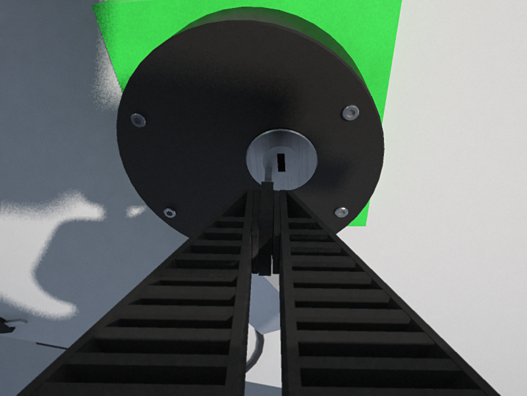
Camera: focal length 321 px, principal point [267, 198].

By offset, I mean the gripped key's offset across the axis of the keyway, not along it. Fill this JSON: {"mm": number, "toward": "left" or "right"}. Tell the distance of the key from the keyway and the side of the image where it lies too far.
{"mm": 4, "toward": "left"}
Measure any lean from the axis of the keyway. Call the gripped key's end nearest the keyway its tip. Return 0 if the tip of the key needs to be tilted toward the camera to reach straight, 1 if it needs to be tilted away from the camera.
0
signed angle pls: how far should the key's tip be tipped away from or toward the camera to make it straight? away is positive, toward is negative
-4°
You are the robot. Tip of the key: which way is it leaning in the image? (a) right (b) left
b
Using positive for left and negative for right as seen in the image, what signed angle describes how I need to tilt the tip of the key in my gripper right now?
-3°
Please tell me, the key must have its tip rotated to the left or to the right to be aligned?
To the right.
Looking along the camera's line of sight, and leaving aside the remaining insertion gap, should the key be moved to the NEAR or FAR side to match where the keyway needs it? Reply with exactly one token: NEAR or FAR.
NEAR
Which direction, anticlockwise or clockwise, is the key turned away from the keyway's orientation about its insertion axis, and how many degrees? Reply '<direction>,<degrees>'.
clockwise,5
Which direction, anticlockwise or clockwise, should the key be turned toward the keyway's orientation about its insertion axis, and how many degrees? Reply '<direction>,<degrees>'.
anticlockwise,5
